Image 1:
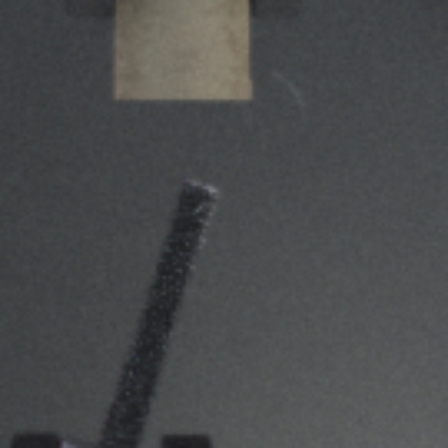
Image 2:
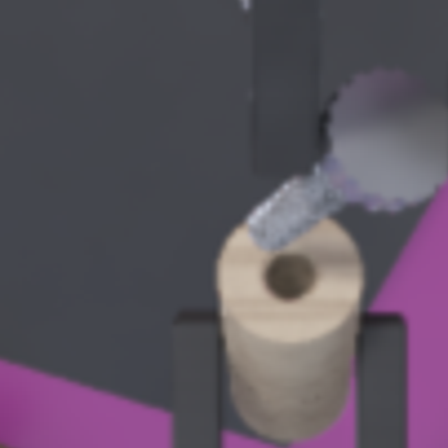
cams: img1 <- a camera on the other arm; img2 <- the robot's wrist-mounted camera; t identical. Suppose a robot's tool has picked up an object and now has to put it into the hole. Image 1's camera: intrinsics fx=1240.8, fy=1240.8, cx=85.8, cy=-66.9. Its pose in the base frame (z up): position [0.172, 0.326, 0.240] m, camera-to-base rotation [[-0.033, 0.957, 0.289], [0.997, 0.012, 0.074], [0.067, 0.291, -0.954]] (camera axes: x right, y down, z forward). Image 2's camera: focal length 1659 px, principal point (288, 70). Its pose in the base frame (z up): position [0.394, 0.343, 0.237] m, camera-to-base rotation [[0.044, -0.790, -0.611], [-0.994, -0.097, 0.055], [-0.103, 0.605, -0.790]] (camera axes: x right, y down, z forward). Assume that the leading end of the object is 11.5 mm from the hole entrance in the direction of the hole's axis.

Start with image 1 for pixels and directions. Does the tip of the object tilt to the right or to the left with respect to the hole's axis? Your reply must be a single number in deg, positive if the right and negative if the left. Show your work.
Tip at (200, 184)
30 mm back along its center line: (131, 404)
If it were straight, that would be at (203, 412)
The difference has a component of 71.4 px to the left
At about 7.55 px/mm, that's 71.4 / 7.55 = 9.5 mm
Its tail end leans asin(9.5 / 30) = 18° that way, so its tip points to the right
Final answer: 18

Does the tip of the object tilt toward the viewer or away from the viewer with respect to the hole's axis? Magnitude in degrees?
away, 9 degrees

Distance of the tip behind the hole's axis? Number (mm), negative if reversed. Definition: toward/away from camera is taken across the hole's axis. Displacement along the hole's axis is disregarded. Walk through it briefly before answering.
Image 1: tip at (200, 184), hole at (182, 99)
Image 2: tip at (269, 229), hole at (290, 273)
Let g be the gap along the axis, d the offset away from image 1's camera, and s the offset to the right in image 1
s ≈ 2.4 mm
In image 1 it looks 11.5 mm out along the axis: 1.0 g = 11.5
In image 2 it looks 5.5 mm out along the axis: 0.35 g + 0.94 d - 0.04 s = 5.5
Solving: g = 11.5 mm, d = 1.7 mm
Final answer: 1.7

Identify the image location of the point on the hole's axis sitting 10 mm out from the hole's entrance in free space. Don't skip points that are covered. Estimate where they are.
(182, 173)

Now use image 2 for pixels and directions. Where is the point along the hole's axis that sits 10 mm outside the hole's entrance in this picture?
(289, 245)

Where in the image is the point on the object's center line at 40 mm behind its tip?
(390, 136)

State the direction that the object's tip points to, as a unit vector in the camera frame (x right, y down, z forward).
[-0.32, 0.32, 0.89]

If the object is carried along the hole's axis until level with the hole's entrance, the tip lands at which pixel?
(270, 262)

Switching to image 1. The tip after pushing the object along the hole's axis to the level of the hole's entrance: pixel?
(200, 99)
